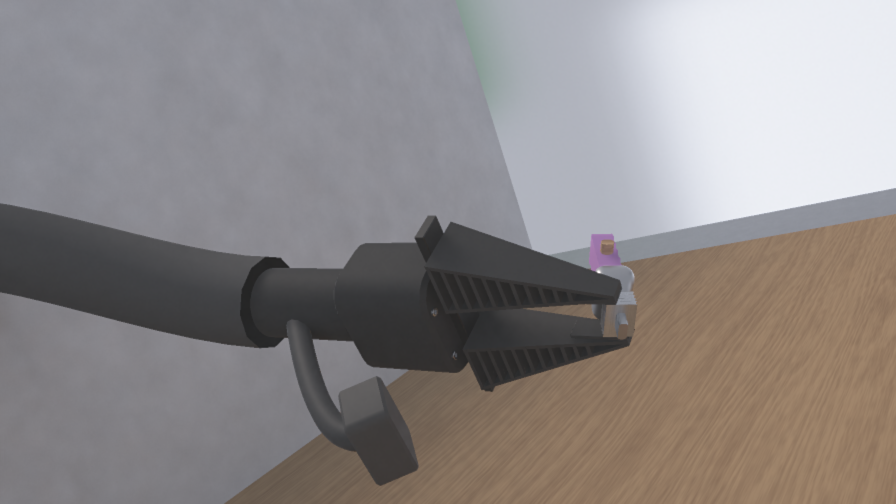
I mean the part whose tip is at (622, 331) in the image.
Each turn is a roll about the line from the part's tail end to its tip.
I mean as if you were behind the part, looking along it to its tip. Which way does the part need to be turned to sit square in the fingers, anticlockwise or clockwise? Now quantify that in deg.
Clockwise, 18 deg
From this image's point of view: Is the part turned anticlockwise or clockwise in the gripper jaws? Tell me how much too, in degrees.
Clockwise, 18 deg
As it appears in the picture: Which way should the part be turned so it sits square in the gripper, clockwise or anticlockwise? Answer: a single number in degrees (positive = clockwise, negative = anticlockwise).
-18
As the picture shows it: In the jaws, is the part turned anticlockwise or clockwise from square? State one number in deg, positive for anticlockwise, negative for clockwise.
-18
